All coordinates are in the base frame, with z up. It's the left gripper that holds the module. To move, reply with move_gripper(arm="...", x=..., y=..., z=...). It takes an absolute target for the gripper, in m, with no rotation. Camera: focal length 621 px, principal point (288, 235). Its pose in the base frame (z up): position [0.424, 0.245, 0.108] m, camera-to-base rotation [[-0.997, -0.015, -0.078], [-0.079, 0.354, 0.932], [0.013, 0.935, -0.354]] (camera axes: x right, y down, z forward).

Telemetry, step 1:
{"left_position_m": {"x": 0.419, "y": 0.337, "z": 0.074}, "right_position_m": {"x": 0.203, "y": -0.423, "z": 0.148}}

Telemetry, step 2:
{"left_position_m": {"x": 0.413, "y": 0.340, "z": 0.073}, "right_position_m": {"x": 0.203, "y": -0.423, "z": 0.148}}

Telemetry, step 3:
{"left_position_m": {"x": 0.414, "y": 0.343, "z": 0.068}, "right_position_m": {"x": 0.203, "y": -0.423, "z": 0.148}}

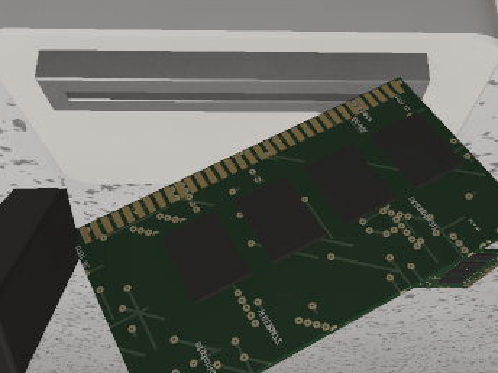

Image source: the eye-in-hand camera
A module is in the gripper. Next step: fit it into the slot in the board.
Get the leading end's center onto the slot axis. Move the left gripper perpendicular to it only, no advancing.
move_gripper(arm="left", x=0.416, y=0.352, z=0.068)
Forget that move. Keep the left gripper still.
move_gripper(arm="left", x=0.414, y=0.343, z=0.068)
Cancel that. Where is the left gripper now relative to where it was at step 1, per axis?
{"x": -0.005, "y": 0.006, "z": -0.006}
